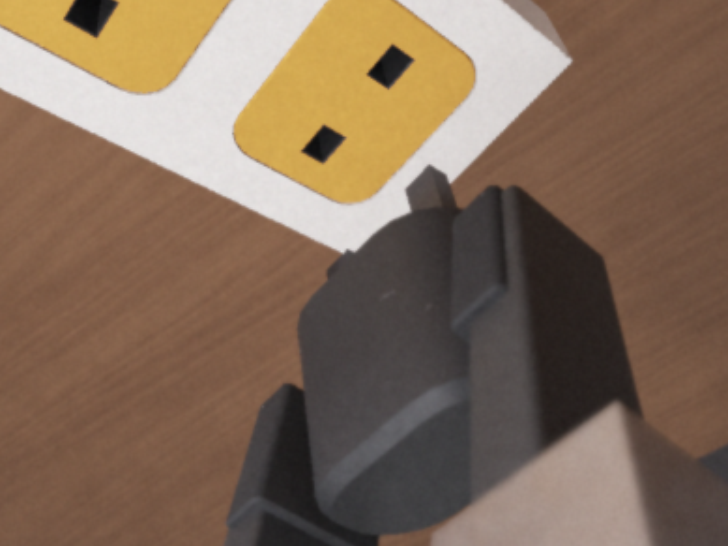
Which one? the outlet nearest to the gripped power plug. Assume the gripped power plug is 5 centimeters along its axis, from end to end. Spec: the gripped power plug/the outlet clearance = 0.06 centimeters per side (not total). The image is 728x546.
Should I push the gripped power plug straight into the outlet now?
Yes. It's lined up and straight, so guide it straight in.
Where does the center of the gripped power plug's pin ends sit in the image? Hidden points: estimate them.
x=383, y=222
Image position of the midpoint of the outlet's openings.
x=356, y=107
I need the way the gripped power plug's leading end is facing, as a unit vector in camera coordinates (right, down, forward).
[-0.21, -0.73, 0.65]
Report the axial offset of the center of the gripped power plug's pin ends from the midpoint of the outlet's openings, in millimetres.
35.3 mm
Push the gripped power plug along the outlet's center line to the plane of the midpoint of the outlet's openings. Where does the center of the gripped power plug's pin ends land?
x=356, y=107
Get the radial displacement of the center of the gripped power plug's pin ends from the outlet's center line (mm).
0.2 mm
